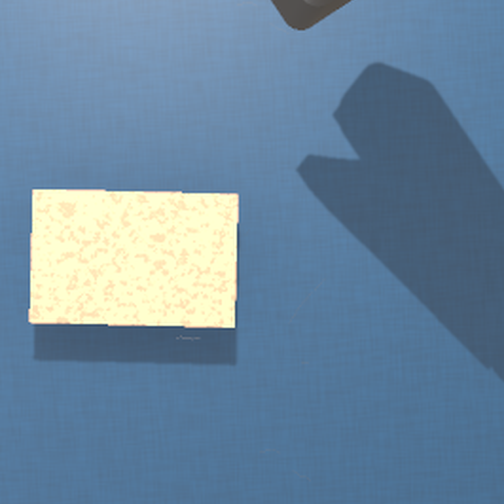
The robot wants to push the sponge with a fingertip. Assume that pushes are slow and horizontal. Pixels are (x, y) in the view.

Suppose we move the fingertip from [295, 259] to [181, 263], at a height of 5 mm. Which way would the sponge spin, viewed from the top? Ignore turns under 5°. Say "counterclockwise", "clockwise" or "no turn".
no turn
